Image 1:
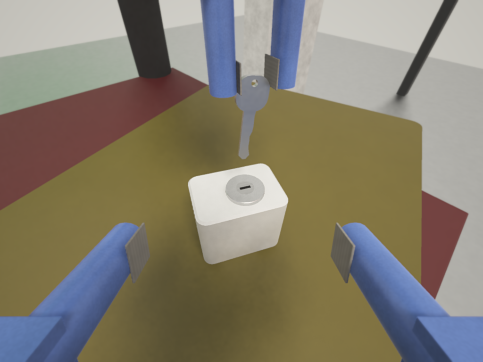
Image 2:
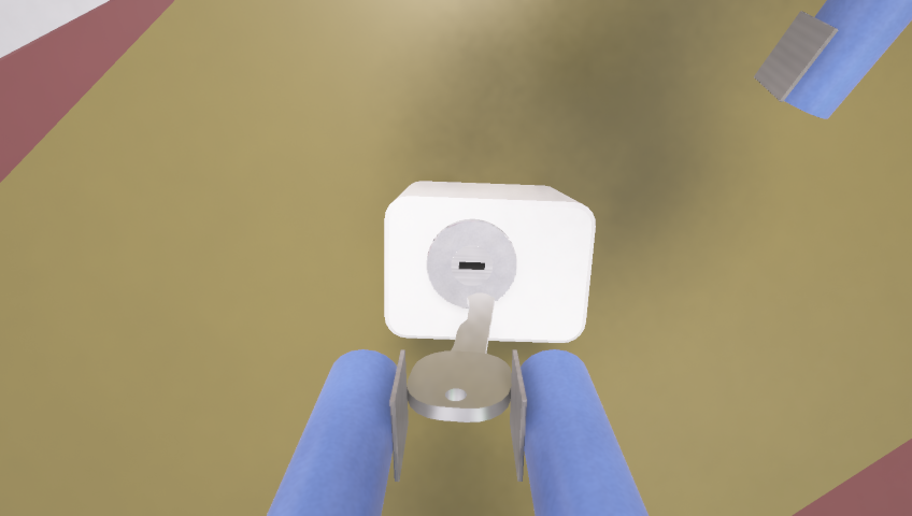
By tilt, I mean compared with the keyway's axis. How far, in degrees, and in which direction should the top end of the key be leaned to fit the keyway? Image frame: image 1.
5.1° to the left

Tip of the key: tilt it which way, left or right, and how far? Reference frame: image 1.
5.1° to the right

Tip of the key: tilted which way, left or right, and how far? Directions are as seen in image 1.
5.1° to the left

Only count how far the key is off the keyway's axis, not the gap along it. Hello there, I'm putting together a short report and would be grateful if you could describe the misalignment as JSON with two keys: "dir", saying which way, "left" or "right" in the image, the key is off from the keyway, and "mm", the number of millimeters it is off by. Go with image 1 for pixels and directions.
{"dir": "left", "mm": 2.3}

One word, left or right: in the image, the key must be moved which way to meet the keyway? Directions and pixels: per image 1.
right

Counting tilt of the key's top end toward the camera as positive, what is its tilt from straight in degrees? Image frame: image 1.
-8.0°

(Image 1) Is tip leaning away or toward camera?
toward

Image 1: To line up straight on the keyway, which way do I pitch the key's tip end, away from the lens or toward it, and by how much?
Away from the lens, 8.0°
